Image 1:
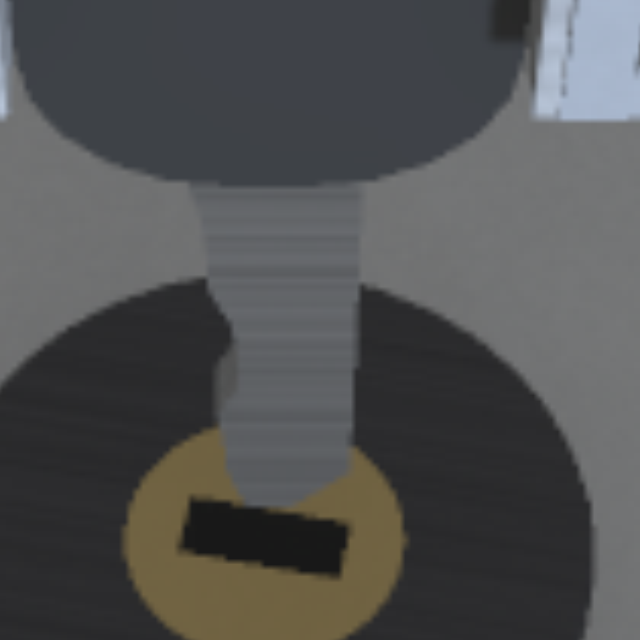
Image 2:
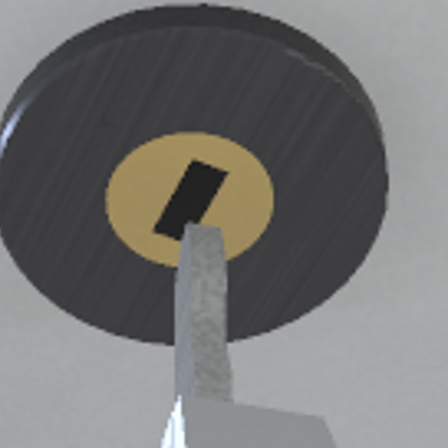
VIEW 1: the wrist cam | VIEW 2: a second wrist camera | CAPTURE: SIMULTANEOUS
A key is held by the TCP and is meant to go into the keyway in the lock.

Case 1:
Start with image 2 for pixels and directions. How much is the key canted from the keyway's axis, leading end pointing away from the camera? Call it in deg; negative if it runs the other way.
0
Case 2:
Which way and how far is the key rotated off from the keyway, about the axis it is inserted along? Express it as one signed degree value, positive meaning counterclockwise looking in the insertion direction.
+11°
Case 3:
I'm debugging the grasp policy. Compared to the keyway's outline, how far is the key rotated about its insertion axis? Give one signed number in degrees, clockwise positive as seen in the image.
-11°
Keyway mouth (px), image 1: [264, 537]
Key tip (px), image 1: [269, 481]
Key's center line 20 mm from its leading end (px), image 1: [269, 226]
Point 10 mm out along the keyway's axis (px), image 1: [264, 425]
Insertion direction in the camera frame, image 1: [0.00, 0.43, 0.90]
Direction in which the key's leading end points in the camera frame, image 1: [0.00, 0.43, 0.90]
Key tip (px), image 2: [200, 235]
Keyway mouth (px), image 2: [189, 202]
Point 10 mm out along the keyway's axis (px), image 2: [191, 284]
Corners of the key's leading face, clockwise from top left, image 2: [187, 222], [221, 228], [214, 249], [181, 243]
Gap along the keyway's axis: 3.7 mm
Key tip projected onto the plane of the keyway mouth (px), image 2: [200, 206]
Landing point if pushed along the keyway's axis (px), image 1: [269, 521]
